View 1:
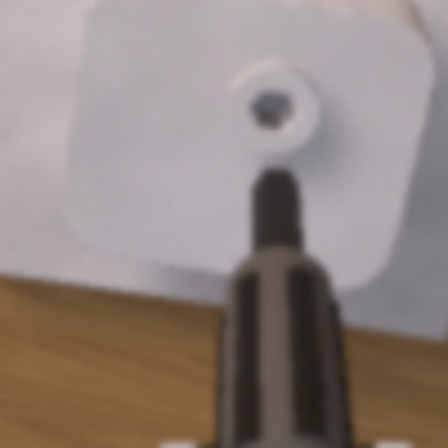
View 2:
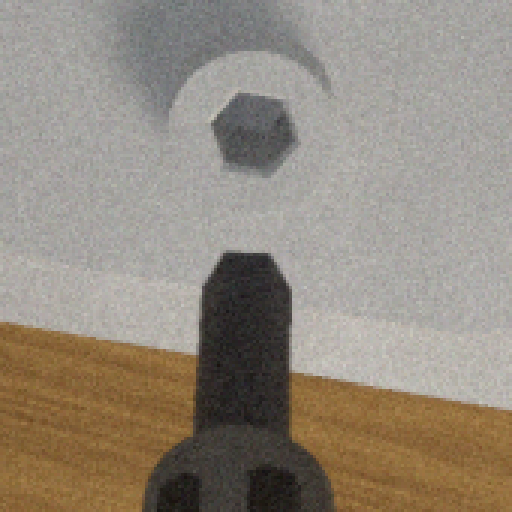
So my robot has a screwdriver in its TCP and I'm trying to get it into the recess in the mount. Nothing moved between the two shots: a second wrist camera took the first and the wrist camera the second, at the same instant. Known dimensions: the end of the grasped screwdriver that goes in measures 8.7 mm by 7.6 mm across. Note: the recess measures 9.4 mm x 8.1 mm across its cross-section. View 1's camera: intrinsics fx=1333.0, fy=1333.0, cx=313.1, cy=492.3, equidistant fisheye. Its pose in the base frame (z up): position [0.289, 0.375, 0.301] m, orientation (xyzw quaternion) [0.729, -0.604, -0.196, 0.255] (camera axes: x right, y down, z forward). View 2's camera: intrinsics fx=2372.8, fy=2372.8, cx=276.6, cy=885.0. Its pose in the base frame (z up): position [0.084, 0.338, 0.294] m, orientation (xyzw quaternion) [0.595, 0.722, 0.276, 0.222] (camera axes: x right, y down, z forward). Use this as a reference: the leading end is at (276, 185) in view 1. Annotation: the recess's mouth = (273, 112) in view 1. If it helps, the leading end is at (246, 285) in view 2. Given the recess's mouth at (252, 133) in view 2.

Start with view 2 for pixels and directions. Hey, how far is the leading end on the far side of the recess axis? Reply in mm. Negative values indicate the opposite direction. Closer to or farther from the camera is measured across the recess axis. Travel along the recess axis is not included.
-0.4
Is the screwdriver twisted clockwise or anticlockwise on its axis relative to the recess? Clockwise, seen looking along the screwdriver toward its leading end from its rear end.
Anticlockwise
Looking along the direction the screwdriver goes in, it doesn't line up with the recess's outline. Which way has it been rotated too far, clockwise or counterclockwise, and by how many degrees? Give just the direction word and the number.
counterclockwise 10
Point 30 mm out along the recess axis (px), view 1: (272, 171)
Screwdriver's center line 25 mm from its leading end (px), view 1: (278, 249)
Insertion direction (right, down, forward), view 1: [-0.02, -0.61, 0.79]
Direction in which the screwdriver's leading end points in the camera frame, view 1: [-0.04, -0.61, 0.79]
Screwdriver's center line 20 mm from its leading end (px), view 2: (243, 389)
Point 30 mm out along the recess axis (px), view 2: (252, 262)
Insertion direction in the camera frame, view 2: [-0.01, -0.66, 0.75]
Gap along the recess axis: 35.6 mm
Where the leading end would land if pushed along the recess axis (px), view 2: (247, 130)
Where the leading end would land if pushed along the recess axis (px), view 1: (276, 113)
